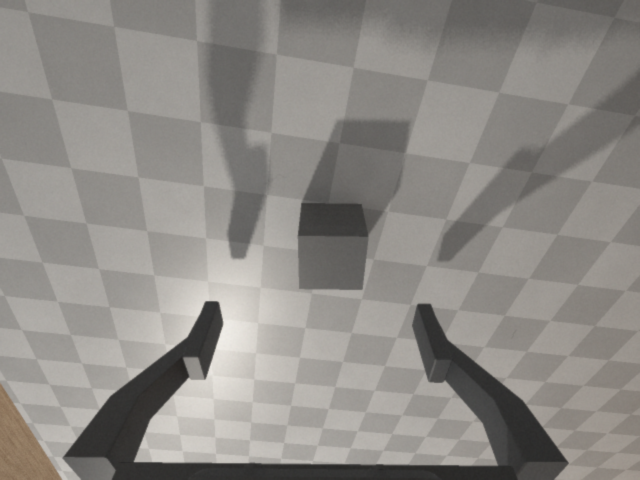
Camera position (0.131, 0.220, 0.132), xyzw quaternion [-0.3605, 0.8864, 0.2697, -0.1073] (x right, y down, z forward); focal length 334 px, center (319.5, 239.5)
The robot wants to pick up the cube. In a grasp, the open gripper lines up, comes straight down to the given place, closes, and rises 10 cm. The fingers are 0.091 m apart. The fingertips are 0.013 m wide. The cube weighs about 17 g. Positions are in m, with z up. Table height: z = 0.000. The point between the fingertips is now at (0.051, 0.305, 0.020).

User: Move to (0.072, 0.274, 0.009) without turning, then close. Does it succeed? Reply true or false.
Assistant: true

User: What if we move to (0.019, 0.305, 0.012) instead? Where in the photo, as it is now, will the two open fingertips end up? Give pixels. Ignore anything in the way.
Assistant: (275, 332) and (447, 334)

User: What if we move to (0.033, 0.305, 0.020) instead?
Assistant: (250, 330) and (435, 332)

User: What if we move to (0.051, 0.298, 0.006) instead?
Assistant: (236, 286) and (418, 288)

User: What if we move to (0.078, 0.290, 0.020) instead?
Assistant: (188, 262) and (403, 264)

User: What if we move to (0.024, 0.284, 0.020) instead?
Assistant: (292, 318) and (482, 321)

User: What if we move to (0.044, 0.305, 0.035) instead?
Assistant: (226, 346) and (431, 348)

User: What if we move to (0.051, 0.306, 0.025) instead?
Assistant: (217, 322) and (415, 325)
